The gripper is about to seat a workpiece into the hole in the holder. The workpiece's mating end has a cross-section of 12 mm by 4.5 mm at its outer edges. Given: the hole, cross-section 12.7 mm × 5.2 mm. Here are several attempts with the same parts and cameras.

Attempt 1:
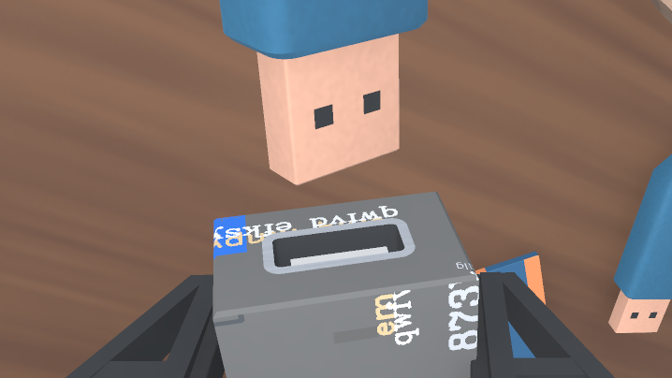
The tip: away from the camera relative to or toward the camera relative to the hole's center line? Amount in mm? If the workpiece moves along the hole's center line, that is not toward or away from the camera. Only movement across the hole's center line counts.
away, 1.4 mm

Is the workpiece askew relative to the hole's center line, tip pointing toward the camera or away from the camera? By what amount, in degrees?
toward, 1.9 degrees
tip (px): [336, 160]
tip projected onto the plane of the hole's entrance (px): [343, 236]
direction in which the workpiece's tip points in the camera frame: [-0.01, 0.83, 0.55]

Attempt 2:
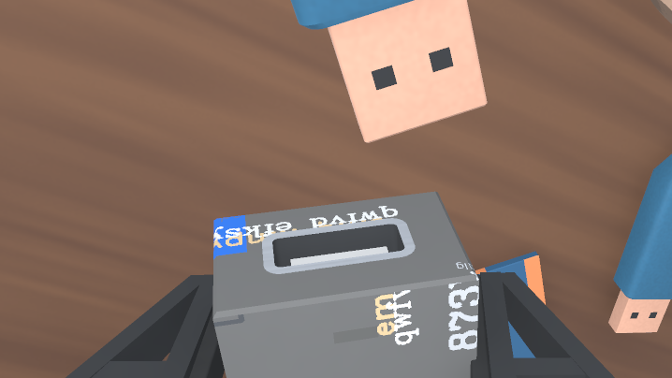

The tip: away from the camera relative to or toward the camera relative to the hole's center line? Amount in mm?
away, 4.0 mm

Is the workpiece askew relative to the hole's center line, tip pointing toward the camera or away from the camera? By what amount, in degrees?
away, 1.5 degrees
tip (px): [422, 115]
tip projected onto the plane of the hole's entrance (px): [424, 218]
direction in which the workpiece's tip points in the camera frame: [0.23, 0.76, 0.60]

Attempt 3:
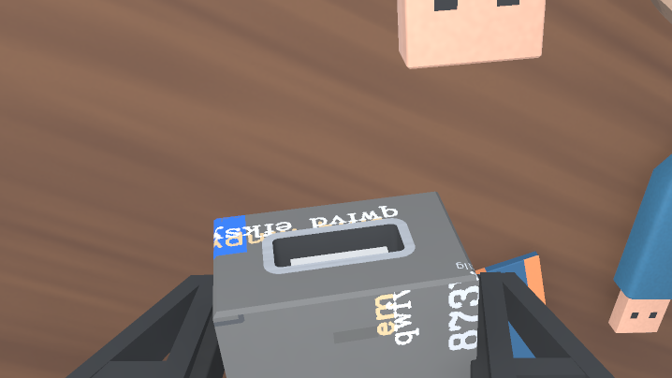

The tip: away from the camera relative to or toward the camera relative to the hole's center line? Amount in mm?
away, 2.6 mm

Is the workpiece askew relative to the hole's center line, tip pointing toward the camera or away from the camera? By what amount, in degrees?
0.0 degrees
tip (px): [469, 55]
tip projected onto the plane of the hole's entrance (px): [466, 225]
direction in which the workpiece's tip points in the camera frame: [0.01, 0.81, 0.58]
